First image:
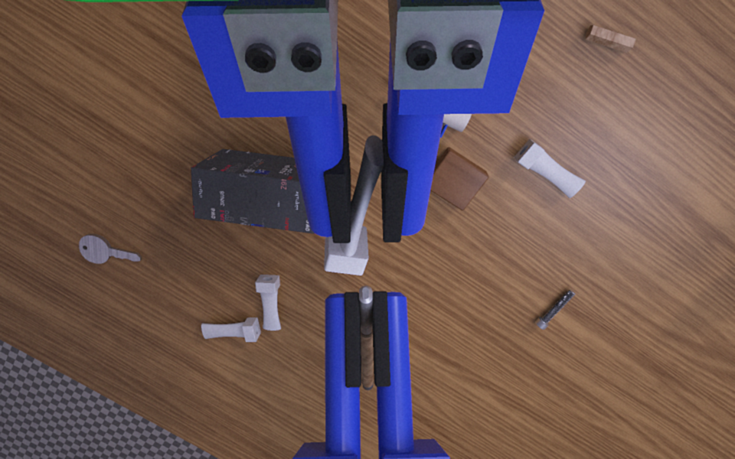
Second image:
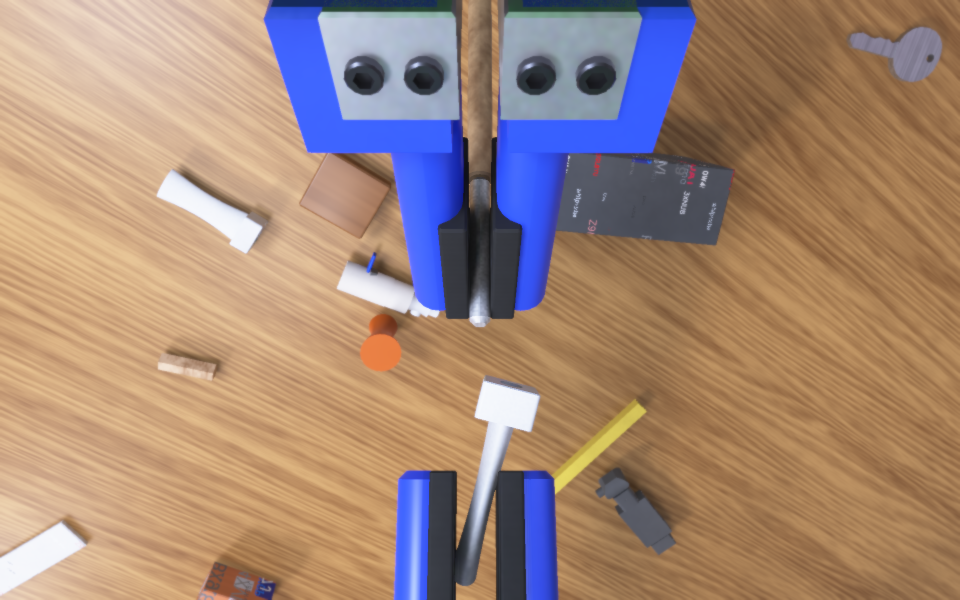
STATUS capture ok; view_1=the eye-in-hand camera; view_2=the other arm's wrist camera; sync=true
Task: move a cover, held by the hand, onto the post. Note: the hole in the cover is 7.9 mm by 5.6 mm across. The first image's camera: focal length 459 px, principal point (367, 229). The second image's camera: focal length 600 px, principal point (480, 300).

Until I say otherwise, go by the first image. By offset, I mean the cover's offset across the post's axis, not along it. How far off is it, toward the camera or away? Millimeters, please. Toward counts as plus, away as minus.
-9 mm

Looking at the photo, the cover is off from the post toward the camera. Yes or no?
No

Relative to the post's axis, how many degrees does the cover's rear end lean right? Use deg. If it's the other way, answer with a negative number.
15

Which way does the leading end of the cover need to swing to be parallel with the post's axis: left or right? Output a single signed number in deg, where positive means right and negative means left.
15

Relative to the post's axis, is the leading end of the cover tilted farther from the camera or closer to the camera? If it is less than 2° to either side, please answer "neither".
closer

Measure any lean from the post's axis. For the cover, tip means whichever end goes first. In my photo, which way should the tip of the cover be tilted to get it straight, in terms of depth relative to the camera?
Away from the camera

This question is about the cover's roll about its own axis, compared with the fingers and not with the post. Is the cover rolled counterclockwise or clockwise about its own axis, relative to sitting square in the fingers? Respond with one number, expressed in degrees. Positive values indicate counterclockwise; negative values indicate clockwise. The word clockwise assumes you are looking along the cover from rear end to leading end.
2
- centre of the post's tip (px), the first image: (365, 293)
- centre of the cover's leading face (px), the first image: (343, 256)
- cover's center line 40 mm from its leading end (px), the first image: (370, 168)
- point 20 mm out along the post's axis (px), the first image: (365, 268)
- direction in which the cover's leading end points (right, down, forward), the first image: [-0.24, 0.70, 0.67]
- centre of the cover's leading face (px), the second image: (511, 384)
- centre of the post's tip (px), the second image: (480, 324)
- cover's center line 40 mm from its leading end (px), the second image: (470, 544)
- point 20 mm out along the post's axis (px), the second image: (480, 410)
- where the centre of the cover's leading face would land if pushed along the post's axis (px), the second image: (510, 332)
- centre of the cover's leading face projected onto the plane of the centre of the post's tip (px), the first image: (345, 272)

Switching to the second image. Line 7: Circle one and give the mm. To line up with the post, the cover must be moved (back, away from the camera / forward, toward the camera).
Forward, toward the camera, 9 mm

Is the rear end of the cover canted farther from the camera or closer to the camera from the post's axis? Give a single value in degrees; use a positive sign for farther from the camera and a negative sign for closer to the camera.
14

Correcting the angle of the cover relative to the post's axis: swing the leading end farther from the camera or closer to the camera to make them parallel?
farther
